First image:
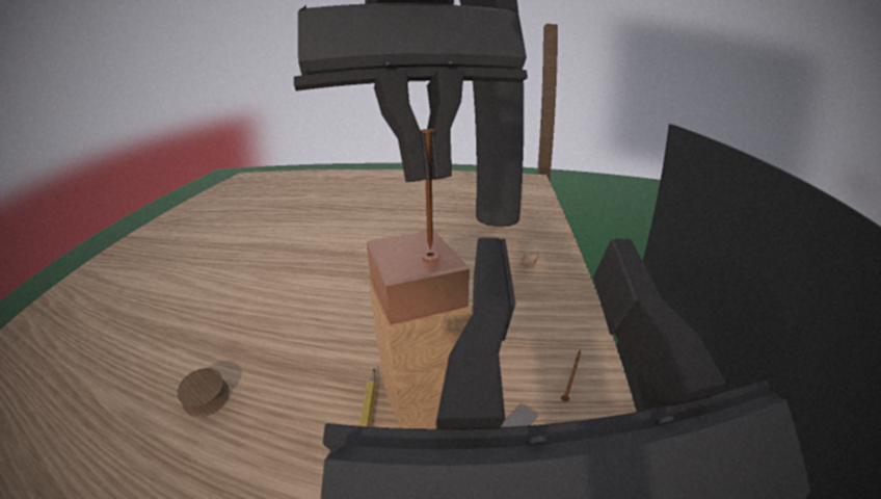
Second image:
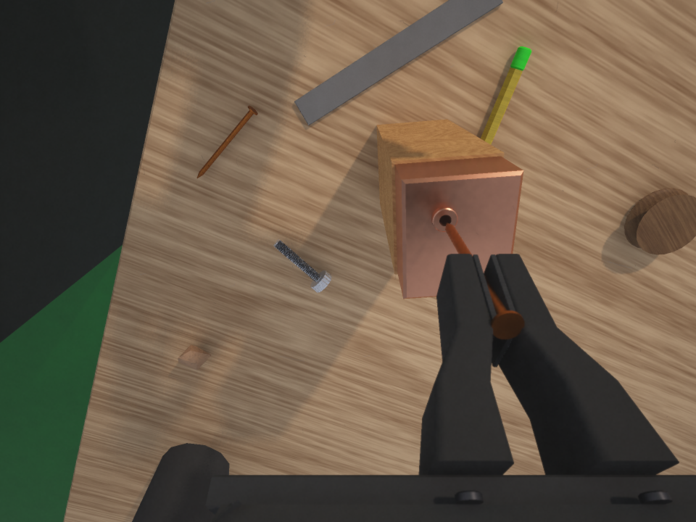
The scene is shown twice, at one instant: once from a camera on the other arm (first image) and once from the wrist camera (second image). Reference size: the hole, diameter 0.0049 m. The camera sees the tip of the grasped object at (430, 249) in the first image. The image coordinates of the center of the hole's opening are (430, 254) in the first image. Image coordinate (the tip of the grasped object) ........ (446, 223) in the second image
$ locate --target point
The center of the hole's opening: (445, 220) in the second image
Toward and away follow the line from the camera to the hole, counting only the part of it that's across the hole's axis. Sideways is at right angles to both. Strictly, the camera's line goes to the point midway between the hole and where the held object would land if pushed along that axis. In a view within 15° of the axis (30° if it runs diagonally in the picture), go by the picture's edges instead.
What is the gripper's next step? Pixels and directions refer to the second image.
It's lined up and straight, so slide it straight in.
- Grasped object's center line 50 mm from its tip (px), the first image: (428, 164)
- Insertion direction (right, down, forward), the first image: [0.01, 0.89, 0.46]
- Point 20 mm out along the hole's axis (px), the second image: (457, 240)
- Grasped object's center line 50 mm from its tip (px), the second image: (484, 287)
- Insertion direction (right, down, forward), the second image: [0.00, -0.47, 0.88]
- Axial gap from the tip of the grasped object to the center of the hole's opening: 2.9 mm
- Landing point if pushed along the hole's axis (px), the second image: (445, 220)
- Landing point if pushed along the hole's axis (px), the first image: (430, 254)
